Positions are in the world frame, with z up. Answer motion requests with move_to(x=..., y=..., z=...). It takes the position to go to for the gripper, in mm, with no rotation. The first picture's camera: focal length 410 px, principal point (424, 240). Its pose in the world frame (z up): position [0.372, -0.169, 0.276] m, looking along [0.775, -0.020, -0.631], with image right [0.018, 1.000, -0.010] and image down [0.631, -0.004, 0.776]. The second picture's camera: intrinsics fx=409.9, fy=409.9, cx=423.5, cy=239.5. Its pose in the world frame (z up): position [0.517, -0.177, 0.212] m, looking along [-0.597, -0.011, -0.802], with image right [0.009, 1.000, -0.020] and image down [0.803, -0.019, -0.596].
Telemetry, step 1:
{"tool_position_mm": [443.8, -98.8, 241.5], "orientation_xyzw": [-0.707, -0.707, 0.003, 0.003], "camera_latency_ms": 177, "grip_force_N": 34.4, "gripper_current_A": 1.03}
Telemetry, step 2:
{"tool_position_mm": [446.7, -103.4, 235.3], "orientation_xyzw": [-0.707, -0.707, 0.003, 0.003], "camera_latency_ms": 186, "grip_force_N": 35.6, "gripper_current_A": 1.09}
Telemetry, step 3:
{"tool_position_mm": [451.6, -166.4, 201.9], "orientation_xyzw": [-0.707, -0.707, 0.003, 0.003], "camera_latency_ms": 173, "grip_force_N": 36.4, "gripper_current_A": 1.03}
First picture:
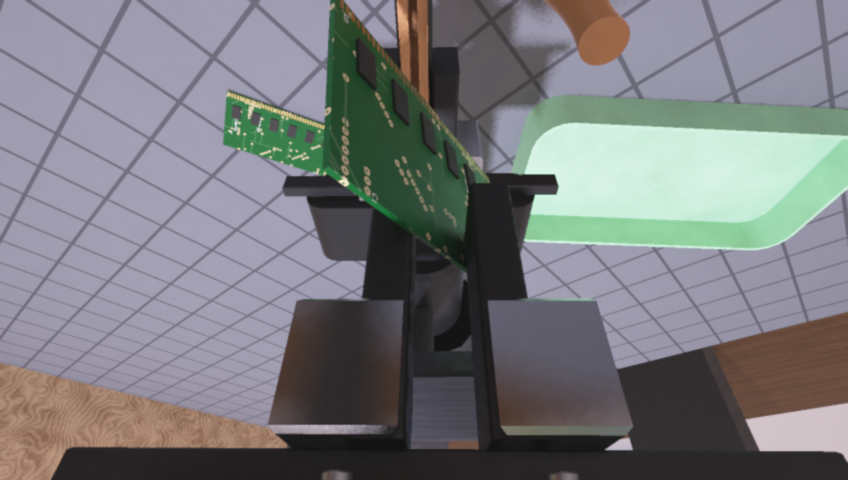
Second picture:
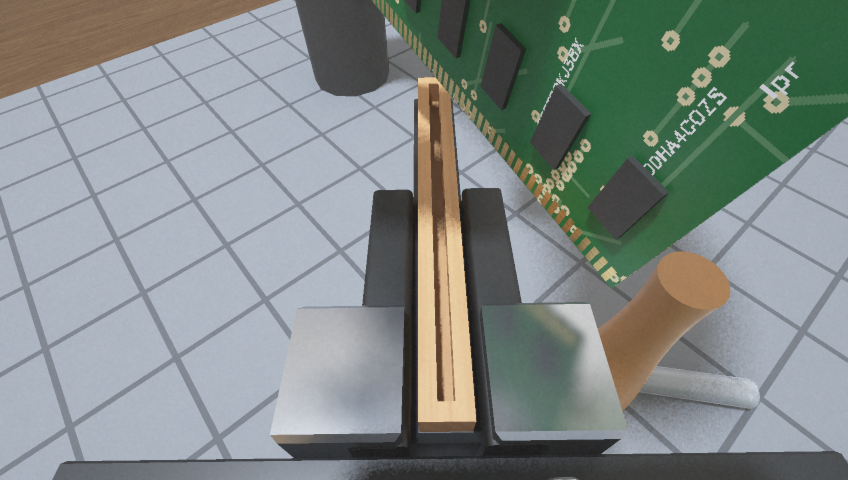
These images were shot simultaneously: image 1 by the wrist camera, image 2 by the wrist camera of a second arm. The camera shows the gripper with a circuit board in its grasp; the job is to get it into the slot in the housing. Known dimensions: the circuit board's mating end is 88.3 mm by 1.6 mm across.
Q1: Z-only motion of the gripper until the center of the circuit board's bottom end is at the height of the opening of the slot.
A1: move_to(x=451.6, y=-166.4, z=183.4)

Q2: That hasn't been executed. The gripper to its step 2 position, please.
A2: move_to(x=446.7, y=-103.4, z=235.3)
